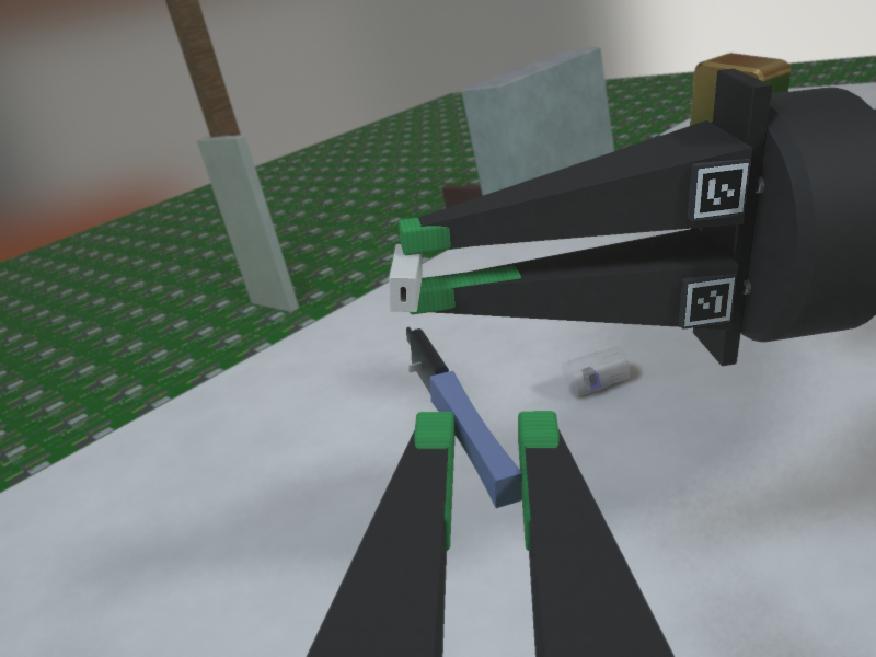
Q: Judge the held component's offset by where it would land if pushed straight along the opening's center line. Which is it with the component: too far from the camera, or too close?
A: Too far from the camera, 2.9 mm.
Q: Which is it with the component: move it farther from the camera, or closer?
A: Move it closer to the camera, 2.9 mm.
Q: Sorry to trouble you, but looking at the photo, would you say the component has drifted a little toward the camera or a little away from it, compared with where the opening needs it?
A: away
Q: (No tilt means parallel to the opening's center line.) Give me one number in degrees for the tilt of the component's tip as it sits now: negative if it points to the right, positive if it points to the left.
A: +23°
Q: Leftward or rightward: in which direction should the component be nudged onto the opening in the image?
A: Leftward
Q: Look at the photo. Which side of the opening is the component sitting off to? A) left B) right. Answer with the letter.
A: B
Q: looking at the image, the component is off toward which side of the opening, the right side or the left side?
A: the right side
